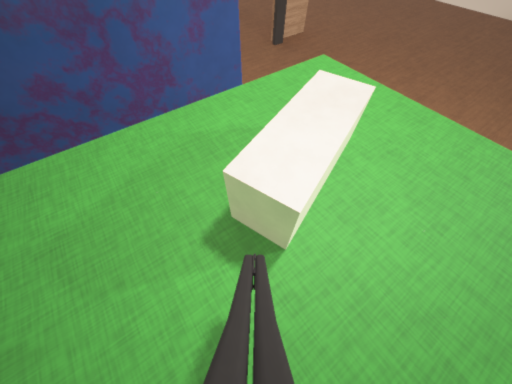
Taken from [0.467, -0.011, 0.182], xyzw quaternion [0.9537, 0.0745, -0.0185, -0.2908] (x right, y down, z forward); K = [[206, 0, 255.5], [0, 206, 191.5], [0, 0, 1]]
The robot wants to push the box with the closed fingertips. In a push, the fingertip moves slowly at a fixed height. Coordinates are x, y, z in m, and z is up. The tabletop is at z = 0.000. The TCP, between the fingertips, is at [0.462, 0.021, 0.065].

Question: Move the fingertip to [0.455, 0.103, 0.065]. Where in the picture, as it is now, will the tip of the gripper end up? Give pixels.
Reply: [261, 153]

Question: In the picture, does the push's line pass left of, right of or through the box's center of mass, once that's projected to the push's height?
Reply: Left of it

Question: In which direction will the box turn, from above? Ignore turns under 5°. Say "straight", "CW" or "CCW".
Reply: CW
